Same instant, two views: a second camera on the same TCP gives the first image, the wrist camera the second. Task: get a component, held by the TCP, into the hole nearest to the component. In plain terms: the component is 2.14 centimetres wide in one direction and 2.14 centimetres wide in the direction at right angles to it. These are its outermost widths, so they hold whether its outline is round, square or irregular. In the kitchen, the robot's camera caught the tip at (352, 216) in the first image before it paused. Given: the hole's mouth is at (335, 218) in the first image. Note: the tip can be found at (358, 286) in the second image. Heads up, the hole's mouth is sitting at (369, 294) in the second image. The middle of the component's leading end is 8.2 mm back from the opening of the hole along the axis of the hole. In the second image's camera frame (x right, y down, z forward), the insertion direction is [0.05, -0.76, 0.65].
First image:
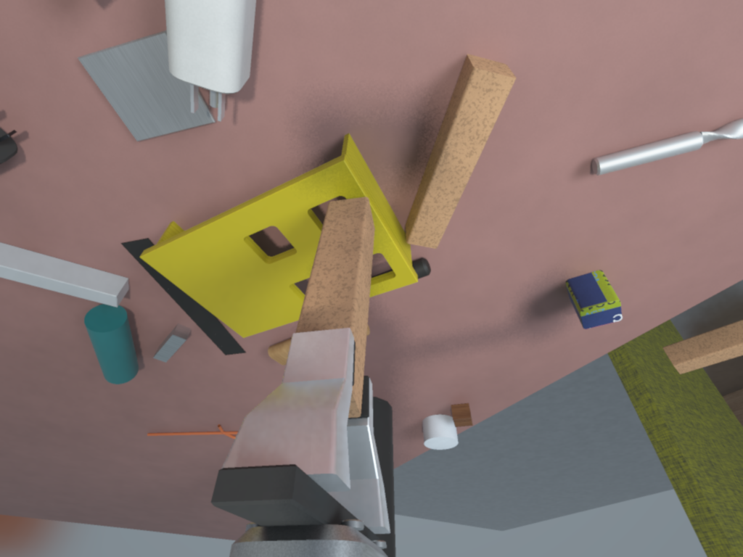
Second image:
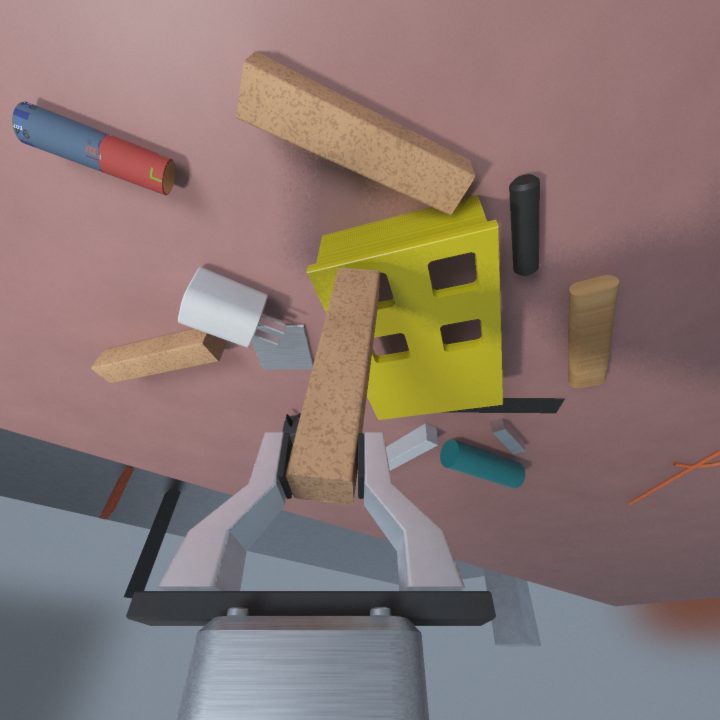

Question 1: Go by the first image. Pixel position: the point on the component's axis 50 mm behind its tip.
(342, 279)
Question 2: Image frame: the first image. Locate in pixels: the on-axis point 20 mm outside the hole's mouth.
(332, 241)
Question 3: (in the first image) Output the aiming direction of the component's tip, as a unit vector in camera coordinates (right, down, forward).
[0.05, -0.67, 0.74]
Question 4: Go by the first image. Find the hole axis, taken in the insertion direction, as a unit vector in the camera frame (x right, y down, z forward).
[0.02, -0.72, 0.69]
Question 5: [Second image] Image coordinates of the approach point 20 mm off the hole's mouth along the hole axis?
(368, 318)
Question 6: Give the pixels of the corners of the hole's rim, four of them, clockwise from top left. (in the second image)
(342, 281), (385, 271), (396, 306), (355, 314)
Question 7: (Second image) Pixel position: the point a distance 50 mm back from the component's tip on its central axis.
(345, 358)
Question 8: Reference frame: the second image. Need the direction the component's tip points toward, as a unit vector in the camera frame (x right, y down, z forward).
[0.11, -0.76, 0.64]
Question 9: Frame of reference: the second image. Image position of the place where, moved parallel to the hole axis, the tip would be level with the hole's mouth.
(359, 276)
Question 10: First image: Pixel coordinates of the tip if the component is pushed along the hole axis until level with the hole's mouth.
(353, 207)
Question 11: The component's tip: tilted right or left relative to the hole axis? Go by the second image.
right
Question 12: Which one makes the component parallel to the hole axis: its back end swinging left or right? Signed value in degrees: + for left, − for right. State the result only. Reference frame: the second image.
-3.8
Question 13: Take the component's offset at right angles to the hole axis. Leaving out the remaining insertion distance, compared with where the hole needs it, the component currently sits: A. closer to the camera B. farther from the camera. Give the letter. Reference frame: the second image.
A
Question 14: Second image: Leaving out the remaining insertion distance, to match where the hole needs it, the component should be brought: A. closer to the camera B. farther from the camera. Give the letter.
B
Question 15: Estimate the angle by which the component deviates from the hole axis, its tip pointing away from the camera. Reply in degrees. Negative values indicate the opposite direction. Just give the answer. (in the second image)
-1.2
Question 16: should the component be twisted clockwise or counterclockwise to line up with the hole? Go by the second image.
counterclockwise
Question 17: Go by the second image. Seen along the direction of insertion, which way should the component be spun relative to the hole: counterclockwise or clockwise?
It should be spun counterclockwise.
